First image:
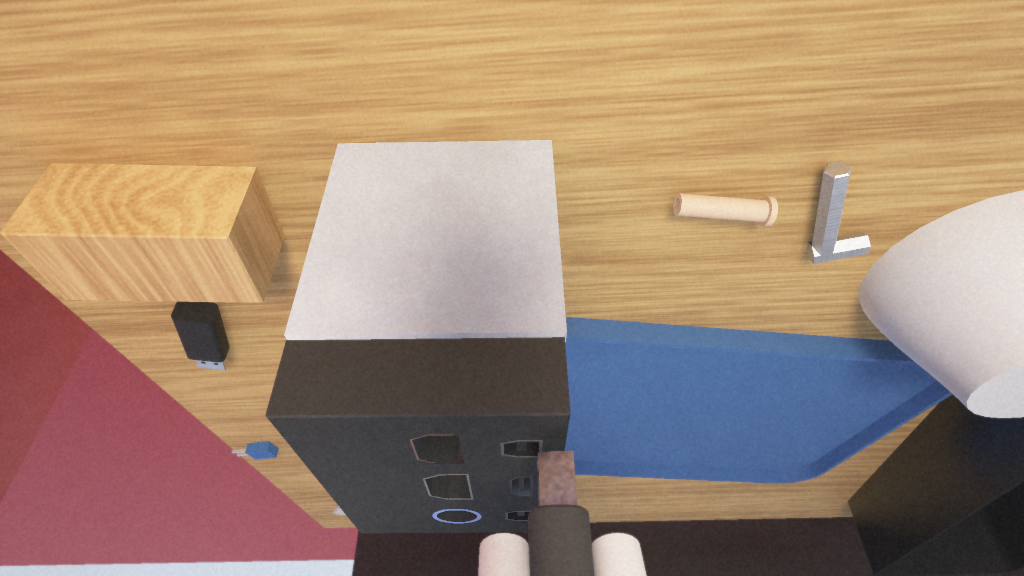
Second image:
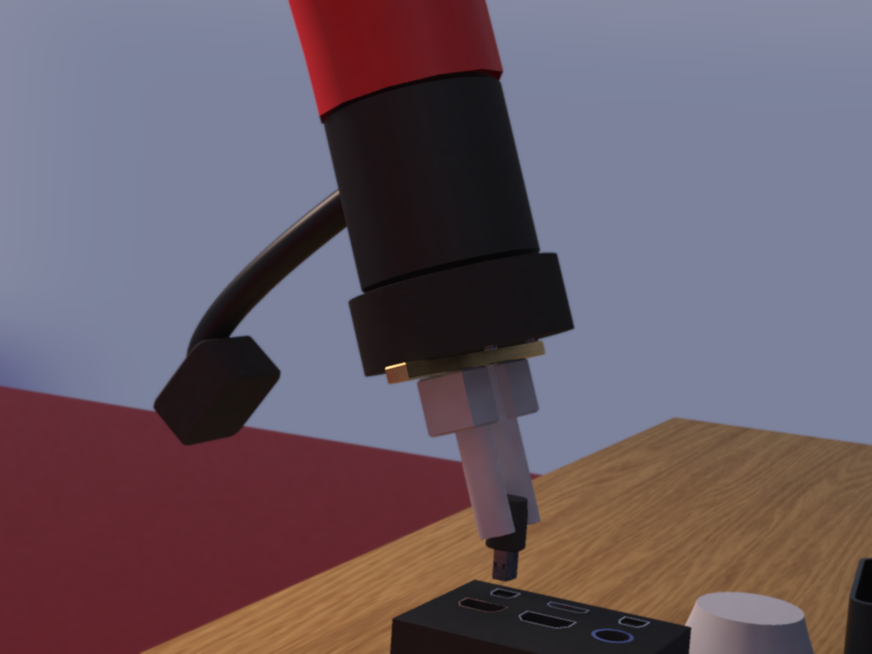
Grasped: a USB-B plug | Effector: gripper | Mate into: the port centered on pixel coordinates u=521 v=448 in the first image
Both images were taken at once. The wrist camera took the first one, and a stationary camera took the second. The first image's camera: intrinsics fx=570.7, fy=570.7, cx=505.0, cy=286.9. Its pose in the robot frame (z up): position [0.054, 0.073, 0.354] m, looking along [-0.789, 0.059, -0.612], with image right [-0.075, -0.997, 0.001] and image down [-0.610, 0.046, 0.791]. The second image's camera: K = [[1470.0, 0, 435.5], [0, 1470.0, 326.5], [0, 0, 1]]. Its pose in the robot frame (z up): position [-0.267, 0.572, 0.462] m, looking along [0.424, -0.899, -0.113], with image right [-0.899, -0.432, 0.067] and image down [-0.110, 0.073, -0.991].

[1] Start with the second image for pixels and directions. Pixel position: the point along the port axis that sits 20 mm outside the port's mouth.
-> (507, 541)

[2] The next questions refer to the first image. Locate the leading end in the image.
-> (554, 457)

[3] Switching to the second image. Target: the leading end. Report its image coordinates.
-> (502, 578)

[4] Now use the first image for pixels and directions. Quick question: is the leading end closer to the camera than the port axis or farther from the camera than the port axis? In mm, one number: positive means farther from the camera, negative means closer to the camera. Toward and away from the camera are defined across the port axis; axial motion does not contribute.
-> -3.9

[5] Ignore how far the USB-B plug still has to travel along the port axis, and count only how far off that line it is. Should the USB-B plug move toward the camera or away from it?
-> away

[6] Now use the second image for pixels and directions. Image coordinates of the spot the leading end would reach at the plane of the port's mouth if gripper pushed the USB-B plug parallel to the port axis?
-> (502, 587)

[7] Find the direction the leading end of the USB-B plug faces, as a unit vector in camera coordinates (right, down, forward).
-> [-0.07, 0.99, 0.11]

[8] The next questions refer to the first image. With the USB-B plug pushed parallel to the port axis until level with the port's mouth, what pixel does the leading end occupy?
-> (553, 441)

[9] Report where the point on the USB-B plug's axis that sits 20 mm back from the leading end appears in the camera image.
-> (559, 557)

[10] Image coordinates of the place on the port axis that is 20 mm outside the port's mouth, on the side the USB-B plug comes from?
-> (523, 544)

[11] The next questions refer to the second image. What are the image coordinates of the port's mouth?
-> (504, 593)

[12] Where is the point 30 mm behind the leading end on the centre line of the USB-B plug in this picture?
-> (508, 500)
